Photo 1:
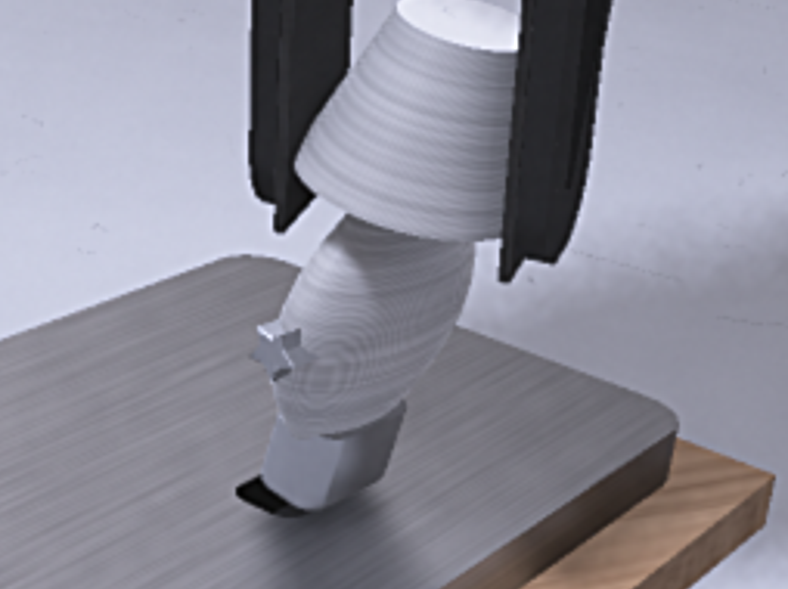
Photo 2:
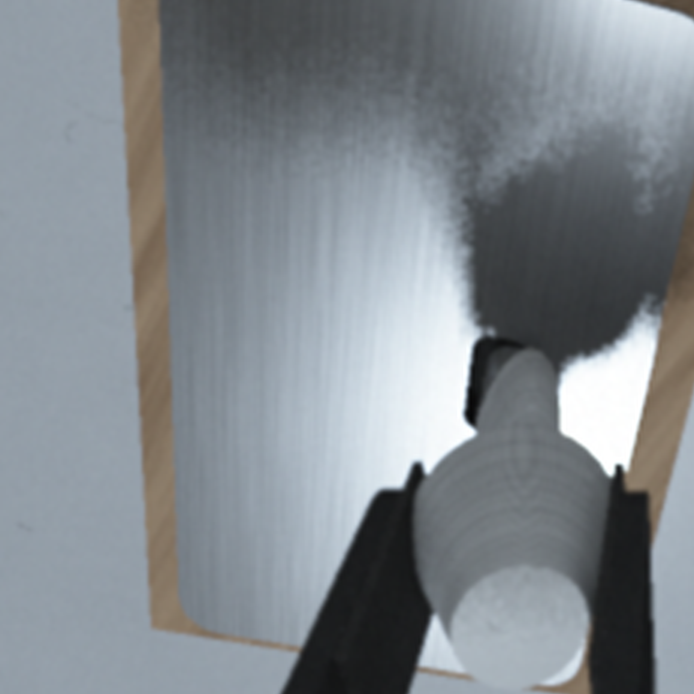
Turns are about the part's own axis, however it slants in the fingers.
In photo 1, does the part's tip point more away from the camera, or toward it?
Away
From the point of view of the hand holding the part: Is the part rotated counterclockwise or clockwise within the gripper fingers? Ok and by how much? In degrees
16 degrees clockwise
